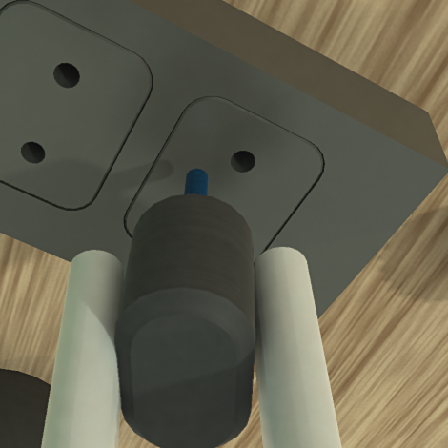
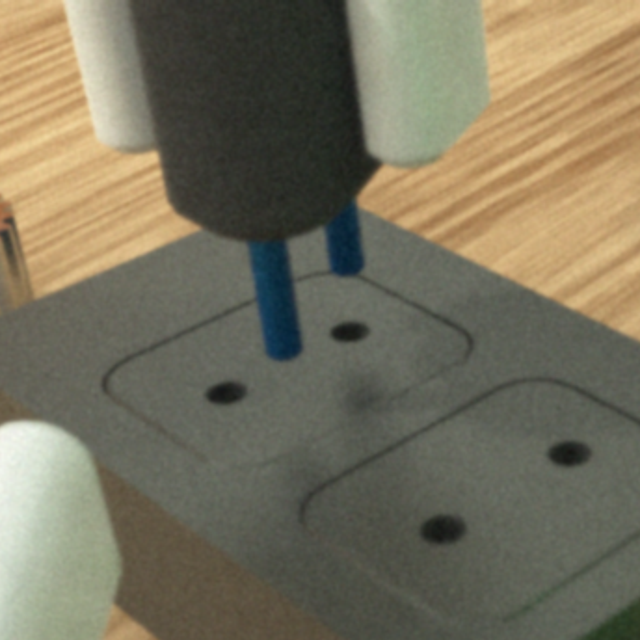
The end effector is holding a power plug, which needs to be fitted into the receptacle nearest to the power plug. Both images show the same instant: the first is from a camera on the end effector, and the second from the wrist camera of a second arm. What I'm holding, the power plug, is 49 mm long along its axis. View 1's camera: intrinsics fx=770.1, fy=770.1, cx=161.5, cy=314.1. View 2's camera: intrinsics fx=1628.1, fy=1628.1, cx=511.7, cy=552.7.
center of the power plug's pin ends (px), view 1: [197, 217]
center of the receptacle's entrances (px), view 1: [220, 196]
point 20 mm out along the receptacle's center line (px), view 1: [218, 253]
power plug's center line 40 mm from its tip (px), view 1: [186, 350]
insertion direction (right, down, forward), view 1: [0.07, -0.67, 0.74]
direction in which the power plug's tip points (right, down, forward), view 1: [0.08, -0.64, 0.76]
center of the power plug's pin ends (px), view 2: [317, 310]
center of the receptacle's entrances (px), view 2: [289, 361]
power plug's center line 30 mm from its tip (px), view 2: [283, 70]
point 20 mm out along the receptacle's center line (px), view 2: [267, 213]
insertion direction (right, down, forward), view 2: [0.04, 0.78, 0.62]
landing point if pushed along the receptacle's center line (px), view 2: [324, 365]
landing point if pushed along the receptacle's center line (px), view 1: [198, 197]
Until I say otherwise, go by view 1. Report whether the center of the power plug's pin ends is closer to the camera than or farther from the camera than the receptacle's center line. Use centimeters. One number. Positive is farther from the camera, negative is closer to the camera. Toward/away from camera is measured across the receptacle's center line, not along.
0.0
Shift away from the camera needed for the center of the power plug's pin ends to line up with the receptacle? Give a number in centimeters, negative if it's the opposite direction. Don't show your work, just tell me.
0.0
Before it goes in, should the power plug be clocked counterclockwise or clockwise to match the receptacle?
clockwise
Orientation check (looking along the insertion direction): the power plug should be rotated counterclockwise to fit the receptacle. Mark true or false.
False
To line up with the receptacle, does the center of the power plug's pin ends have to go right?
yes
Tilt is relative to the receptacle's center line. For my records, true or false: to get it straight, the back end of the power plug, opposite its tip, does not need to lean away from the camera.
False
